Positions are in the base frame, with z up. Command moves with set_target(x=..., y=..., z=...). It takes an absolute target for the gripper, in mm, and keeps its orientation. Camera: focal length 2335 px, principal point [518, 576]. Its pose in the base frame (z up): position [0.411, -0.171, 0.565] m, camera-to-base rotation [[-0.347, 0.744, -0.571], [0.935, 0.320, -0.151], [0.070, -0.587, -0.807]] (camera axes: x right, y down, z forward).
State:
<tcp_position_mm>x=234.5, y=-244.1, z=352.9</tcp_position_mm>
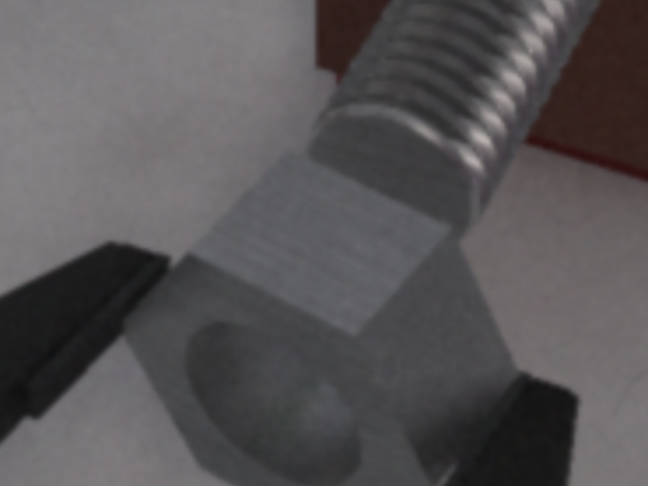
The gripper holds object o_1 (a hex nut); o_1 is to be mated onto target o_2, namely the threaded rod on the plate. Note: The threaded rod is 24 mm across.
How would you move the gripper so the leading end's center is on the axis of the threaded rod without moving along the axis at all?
set_target(x=234.5, y=-247.4, z=357.7)
